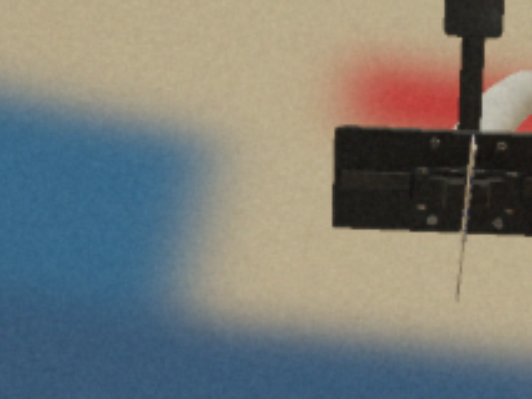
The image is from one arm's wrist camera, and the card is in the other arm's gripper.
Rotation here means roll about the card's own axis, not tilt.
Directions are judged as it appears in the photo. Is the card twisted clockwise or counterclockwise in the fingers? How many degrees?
clockwise, 4 degrees

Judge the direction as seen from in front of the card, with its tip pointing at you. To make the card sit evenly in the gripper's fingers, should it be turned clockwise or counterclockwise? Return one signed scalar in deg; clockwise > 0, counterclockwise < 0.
-4
